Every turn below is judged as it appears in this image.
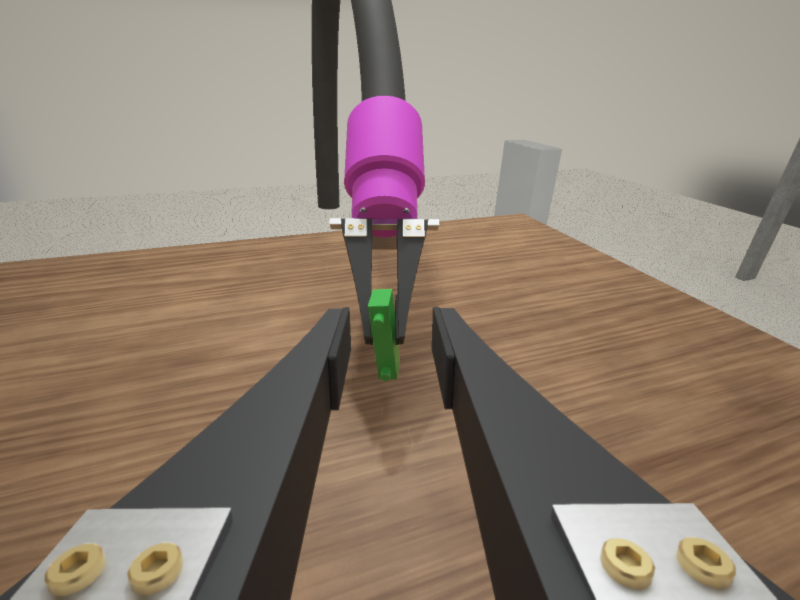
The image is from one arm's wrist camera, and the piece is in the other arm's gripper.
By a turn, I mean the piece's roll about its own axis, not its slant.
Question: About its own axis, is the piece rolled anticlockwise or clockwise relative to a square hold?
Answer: Anticlockwise

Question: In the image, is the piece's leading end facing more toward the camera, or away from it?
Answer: Toward

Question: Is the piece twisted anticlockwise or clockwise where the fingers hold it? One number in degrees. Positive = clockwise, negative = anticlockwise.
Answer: -6.8
